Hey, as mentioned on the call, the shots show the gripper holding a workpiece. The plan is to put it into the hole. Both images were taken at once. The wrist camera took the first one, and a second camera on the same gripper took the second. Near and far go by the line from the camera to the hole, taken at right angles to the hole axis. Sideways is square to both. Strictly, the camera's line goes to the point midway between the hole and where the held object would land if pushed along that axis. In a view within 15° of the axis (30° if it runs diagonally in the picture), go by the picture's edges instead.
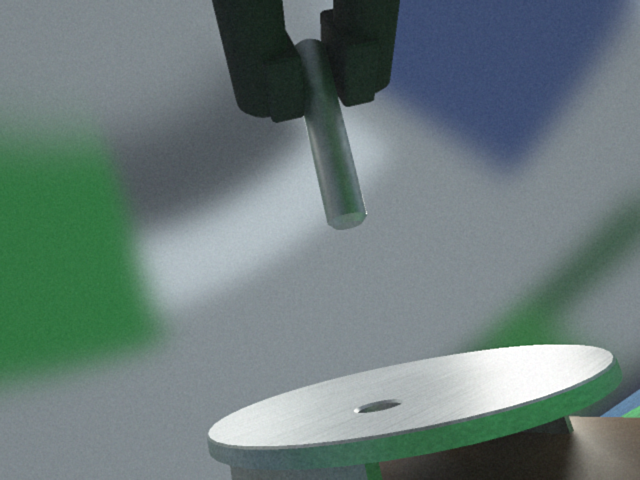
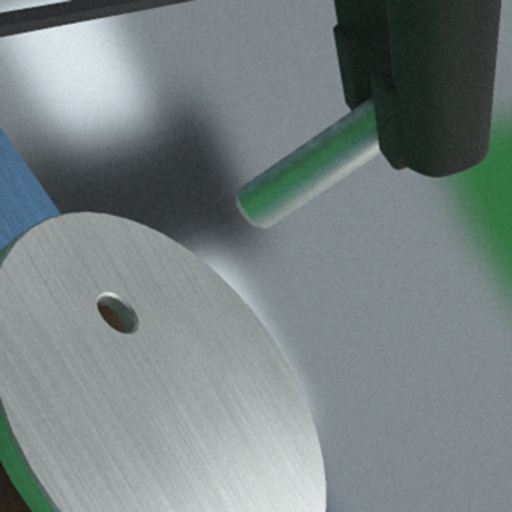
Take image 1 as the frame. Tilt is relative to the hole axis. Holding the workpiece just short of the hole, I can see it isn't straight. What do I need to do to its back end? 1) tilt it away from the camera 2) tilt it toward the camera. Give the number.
1

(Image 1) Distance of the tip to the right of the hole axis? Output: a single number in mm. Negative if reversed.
2

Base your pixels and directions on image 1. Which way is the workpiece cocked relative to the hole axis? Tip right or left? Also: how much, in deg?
0°

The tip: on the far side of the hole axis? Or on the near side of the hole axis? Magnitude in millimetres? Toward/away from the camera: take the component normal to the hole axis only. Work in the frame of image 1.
5 mm to the near side
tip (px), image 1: [348, 225]
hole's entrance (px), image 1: [378, 405]
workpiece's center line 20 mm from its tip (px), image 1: [328, 141]
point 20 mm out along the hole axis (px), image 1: [356, 307]
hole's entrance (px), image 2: [118, 313]
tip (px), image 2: [247, 212]
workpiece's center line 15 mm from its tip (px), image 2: [311, 169]
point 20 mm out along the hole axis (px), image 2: [195, 265]
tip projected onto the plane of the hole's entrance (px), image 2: [95, 307]
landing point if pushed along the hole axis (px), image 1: [392, 408]
